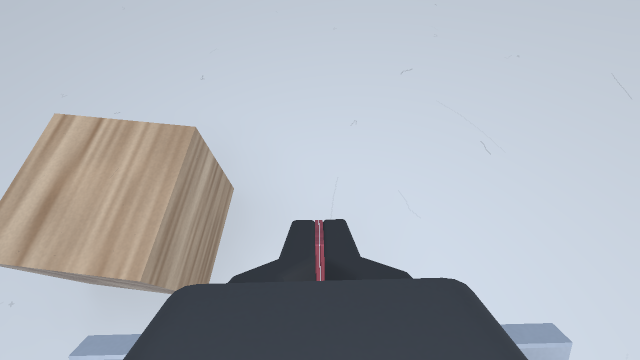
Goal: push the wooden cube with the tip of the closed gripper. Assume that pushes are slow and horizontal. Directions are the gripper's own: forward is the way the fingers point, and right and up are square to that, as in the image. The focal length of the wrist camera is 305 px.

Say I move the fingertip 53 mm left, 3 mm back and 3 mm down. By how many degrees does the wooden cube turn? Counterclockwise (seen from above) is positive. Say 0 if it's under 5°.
-31
